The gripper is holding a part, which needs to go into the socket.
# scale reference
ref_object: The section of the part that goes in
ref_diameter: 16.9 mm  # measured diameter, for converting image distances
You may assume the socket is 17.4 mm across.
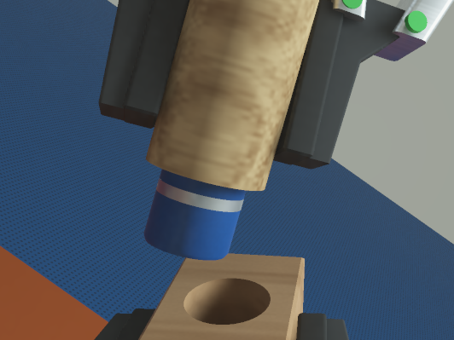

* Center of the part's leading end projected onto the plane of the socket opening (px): (187, 297)
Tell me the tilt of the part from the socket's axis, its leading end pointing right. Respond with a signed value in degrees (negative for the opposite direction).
-16
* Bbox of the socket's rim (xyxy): [184, 278, 270, 324]
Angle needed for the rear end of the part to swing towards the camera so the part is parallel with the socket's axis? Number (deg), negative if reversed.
12
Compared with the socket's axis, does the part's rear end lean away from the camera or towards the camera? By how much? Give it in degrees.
12° away
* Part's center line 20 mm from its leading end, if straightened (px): (183, 150)
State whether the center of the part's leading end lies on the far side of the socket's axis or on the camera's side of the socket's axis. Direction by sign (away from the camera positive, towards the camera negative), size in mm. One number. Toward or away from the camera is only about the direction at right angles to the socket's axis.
2.1
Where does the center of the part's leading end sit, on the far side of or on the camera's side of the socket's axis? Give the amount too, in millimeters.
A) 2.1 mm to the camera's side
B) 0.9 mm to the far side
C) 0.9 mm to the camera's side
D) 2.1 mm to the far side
D
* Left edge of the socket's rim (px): (183, 303)
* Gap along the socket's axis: 11.7 mm
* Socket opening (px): (227, 299)
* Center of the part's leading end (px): (185, 245)
